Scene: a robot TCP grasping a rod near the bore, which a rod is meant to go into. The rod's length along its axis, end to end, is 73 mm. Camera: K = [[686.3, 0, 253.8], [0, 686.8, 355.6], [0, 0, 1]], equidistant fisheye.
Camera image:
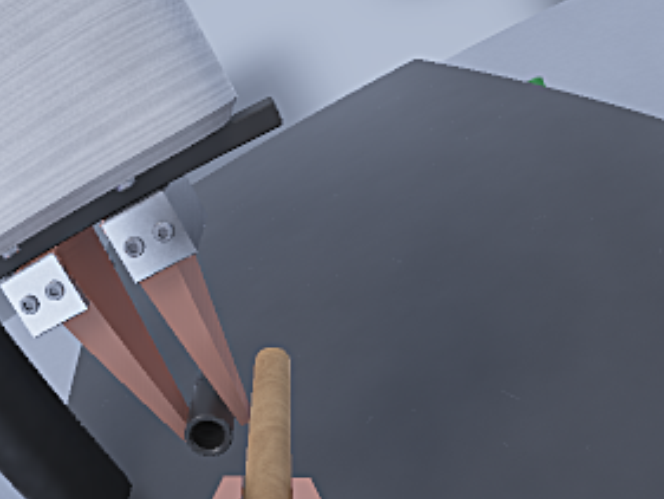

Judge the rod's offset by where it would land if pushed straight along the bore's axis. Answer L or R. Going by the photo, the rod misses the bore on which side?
R

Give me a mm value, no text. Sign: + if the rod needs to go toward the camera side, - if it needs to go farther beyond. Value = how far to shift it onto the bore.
-26

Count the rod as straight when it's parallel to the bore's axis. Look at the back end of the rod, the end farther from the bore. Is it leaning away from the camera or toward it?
Away

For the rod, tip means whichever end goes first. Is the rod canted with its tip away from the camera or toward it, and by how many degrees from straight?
Tip toward the camera, 3°
